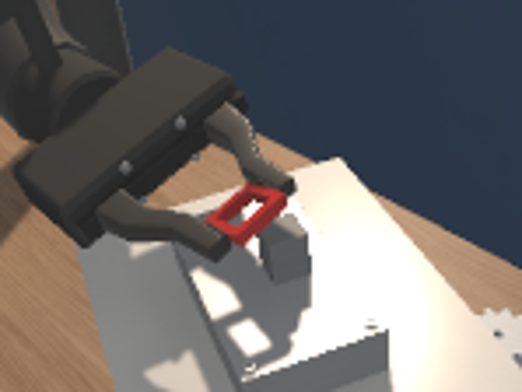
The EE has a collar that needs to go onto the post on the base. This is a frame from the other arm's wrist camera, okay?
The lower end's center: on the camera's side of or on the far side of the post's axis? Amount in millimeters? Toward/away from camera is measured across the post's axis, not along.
Hard to tell from this view: somewhere between 8.0 mm to the camera's side and 4.0 mm to the far side. I'd look again from closer, or from another side.
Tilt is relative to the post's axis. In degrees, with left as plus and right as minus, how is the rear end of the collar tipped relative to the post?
+19°
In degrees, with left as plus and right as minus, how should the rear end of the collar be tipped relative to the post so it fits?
-19°
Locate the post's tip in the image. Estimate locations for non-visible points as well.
(281, 228)
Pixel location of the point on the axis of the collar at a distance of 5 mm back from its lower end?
(243, 210)
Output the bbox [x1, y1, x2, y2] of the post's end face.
[254, 211, 308, 246]
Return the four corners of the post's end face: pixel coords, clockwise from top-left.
(254, 223), (293, 211), (308, 233), (268, 246)
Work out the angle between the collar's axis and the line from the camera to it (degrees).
61°
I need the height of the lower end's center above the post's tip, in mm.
9.6 mm
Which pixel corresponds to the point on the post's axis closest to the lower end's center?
(278, 210)
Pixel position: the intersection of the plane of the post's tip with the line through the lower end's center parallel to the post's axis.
(252, 237)
